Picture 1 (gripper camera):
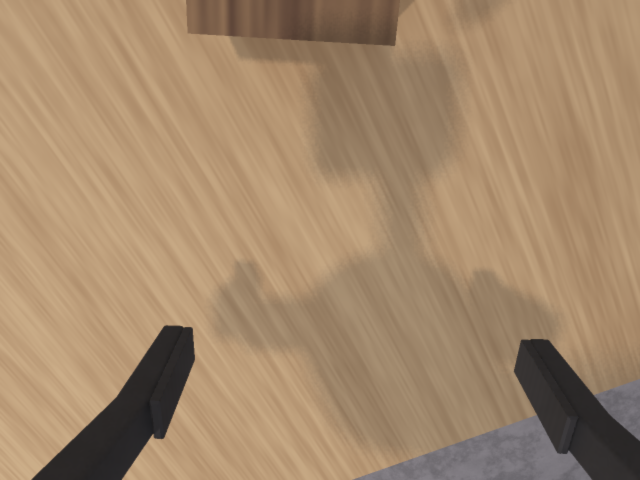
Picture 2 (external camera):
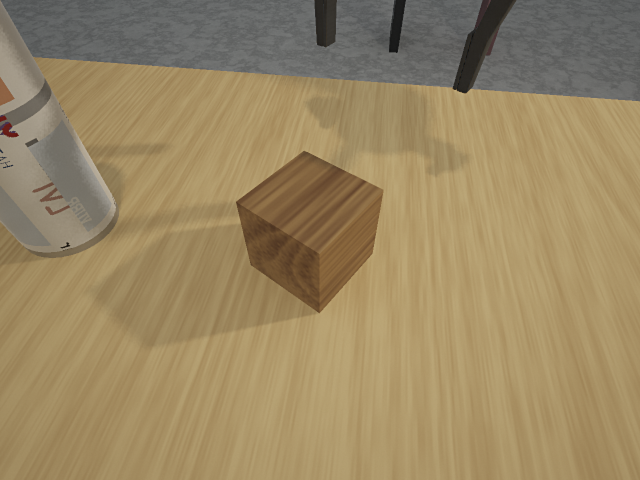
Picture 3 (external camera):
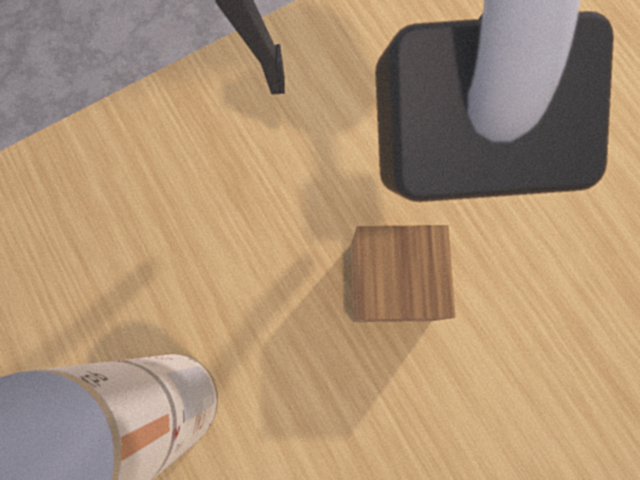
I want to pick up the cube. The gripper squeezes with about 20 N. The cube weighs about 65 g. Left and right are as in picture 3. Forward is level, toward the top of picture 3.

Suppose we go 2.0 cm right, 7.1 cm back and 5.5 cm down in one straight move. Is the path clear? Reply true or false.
true
